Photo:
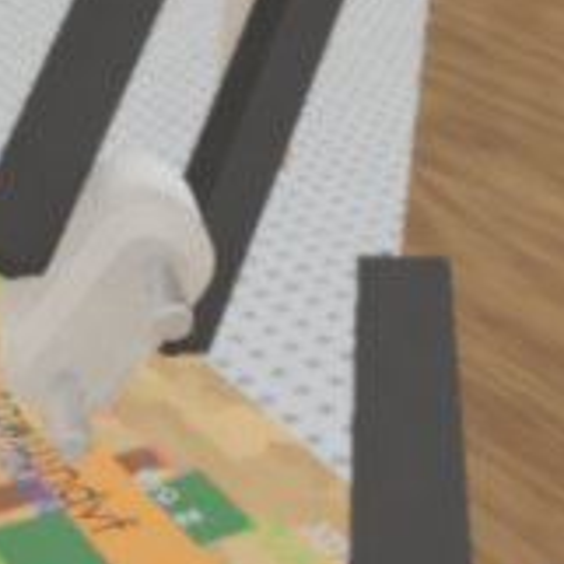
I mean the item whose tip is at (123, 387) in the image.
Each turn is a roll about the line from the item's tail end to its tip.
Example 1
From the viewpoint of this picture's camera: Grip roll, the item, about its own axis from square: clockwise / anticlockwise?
Clockwise
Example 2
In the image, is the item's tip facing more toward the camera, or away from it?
Toward
